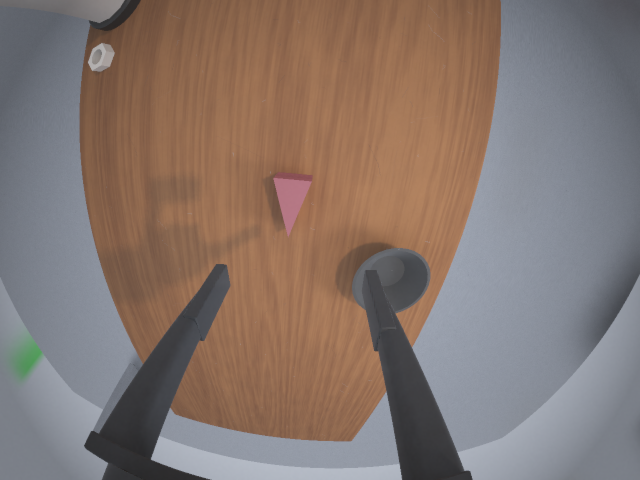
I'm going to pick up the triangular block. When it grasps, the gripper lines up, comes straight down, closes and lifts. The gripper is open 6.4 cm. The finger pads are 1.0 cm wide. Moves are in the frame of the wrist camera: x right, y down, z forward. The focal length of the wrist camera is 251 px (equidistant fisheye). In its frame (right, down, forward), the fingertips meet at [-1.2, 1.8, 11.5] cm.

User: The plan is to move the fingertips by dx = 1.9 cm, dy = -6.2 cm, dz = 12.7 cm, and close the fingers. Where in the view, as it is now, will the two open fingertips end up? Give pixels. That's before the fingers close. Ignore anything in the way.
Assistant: [294, 194] and [359, 197]

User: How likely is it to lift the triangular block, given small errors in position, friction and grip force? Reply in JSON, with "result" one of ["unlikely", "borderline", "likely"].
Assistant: {"result": "unlikely"}
